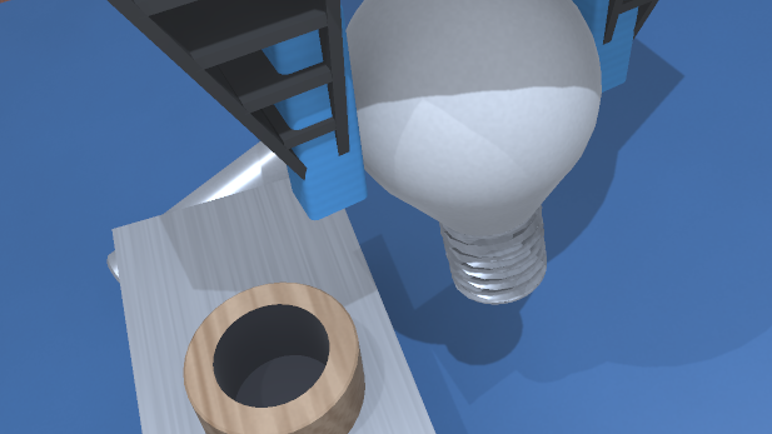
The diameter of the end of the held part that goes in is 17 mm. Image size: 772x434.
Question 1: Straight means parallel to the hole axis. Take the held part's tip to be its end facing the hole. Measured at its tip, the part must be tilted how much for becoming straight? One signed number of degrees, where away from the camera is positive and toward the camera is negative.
+8°
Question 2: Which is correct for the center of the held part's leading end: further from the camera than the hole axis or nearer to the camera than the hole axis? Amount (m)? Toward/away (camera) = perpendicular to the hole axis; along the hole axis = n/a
Further, 0.0090 m
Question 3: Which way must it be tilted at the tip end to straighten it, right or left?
left
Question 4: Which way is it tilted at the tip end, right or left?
right
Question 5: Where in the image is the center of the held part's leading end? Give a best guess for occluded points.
(499, 268)
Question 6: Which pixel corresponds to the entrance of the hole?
(271, 353)
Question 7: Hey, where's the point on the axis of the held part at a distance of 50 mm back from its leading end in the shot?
(456, 18)
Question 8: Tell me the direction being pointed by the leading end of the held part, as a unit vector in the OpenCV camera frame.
[0.14, 0.77, 0.62]
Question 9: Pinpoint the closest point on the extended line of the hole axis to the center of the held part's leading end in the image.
(269, 345)
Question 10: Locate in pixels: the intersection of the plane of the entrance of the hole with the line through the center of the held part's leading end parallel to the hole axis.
(498, 276)
